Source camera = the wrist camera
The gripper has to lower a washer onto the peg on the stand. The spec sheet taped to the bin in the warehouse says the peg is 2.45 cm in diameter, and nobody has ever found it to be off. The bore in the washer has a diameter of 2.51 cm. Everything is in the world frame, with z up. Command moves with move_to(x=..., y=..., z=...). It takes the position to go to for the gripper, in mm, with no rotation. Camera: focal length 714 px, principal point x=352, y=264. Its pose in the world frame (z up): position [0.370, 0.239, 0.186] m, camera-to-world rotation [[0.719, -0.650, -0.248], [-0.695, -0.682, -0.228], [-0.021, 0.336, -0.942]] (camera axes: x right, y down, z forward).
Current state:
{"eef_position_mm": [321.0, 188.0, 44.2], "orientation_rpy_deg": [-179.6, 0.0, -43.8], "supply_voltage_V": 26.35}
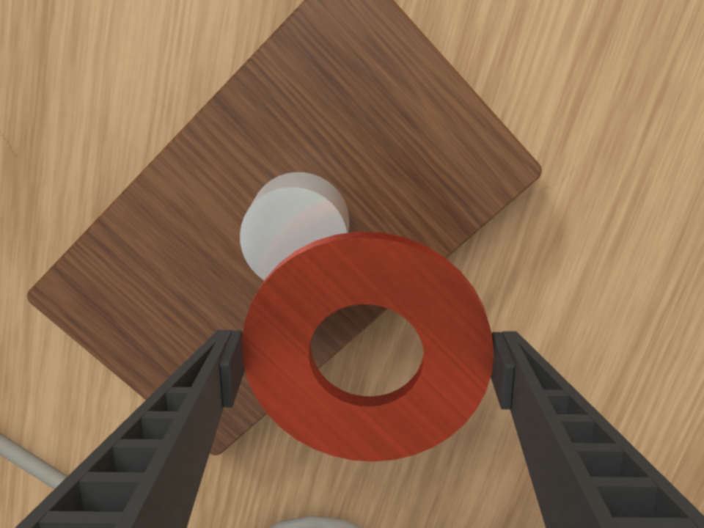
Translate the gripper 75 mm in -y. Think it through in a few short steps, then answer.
Now at [321.0, 188.0, 44.2]
Move by [0.0, -75.0, 0.0]
x: 321.0 + 0.0 = 321.0
y: 188.0 - 75.0 = 113.0
z: 44.2 + 0.0 = 44.2
Answer: move_to(x=321.0, y=113.0, z=44.2)
